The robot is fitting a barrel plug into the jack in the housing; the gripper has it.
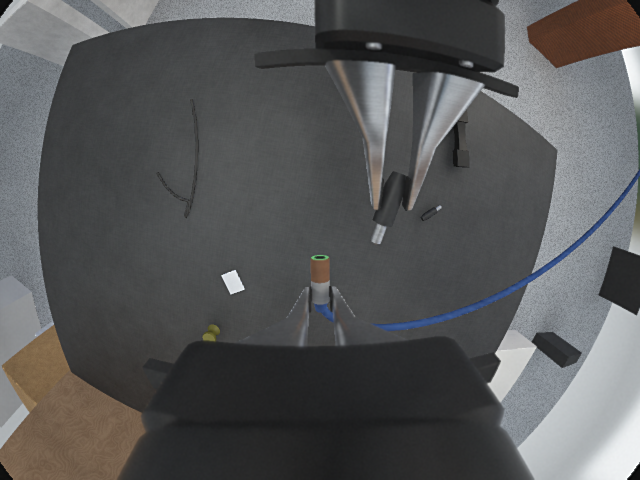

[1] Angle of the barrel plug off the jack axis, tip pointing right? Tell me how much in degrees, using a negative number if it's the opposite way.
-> -18
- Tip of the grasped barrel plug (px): (374,243)
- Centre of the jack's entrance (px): (319,257)
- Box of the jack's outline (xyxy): [314, 255, 325, 259]
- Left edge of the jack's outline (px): (314,257)
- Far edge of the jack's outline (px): (320,255)
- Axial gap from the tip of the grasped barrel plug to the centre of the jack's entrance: 6.9 mm
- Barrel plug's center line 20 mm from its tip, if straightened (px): (375,203)
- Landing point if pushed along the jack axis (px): (374,256)
